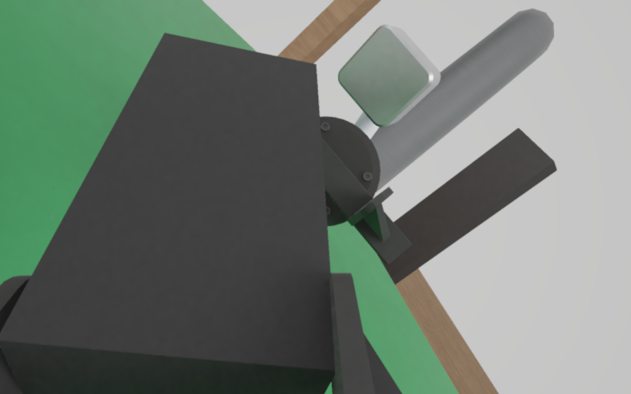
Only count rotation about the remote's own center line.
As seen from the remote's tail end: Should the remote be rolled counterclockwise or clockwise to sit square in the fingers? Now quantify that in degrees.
12° counterclockwise
